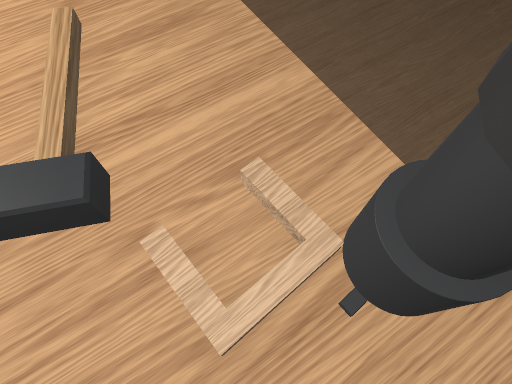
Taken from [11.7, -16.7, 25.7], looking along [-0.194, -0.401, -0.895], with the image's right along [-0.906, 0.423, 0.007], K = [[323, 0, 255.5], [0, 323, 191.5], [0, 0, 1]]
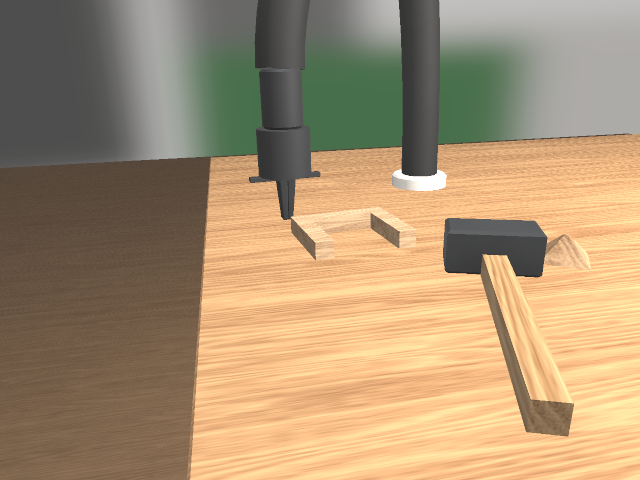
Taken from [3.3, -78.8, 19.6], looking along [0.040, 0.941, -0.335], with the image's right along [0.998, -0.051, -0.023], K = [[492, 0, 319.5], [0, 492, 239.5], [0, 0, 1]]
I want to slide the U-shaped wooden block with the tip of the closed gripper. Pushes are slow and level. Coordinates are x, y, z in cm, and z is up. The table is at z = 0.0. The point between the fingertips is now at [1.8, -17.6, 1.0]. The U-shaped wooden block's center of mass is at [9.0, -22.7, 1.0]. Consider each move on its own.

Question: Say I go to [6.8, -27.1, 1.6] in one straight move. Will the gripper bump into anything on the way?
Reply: Yes.

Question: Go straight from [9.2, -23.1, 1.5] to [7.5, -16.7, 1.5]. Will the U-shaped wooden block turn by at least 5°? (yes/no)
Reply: no

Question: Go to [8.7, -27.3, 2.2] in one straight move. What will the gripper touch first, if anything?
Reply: The U-shaped wooden block

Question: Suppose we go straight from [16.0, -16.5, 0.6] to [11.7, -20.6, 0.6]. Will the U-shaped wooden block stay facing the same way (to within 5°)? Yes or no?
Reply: Yes

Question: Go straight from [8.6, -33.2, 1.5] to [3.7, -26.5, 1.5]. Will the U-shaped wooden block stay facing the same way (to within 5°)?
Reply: No

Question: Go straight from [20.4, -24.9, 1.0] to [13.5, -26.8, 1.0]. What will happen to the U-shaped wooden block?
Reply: It slides, and turns clockwise by about 15° (seen from above).

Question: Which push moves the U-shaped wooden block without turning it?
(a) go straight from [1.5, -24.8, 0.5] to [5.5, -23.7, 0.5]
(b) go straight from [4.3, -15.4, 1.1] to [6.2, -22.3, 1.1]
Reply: (a)

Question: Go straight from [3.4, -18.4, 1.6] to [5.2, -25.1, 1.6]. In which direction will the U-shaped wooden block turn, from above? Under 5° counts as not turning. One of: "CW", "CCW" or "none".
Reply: CCW

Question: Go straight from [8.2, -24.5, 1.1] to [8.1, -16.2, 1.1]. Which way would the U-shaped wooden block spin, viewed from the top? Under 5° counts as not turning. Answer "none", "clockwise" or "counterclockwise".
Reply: clockwise

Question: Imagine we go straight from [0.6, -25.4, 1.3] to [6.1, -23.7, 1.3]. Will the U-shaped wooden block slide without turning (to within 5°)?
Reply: Yes.

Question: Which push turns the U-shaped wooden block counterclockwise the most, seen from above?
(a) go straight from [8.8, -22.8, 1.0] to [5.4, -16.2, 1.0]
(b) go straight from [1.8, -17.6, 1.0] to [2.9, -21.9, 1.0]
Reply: (b)

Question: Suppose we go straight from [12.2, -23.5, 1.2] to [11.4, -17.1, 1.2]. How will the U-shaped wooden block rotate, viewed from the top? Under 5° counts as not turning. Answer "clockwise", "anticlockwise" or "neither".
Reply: anticlockwise
